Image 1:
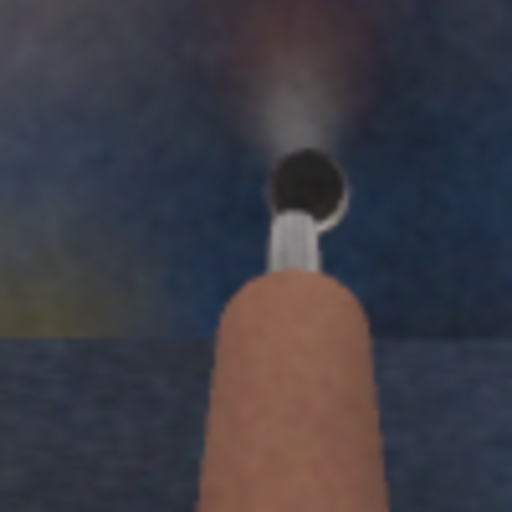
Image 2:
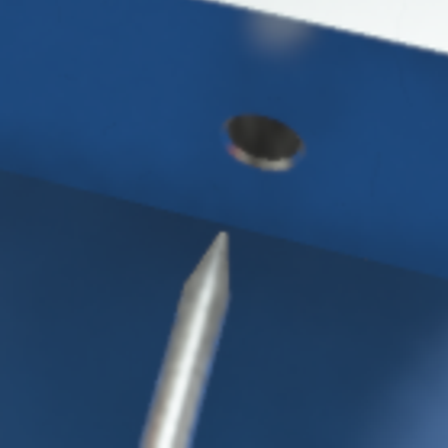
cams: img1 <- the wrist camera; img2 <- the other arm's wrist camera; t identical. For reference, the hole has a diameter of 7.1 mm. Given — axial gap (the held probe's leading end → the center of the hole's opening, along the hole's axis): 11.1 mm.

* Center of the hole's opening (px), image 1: (307, 191)
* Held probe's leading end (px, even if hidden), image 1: (294, 216)
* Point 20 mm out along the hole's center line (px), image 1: (308, 248)
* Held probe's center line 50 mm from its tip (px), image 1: (293, 402)
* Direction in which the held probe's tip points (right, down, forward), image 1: [0.00, -0.42, 0.91]
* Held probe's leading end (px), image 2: (223, 233)
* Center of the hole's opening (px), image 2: (262, 142)
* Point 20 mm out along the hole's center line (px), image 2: (213, 324)
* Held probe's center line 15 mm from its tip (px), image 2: (183, 380)
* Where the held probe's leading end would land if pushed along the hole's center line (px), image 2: (249, 136)
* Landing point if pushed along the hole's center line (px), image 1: (294, 186)
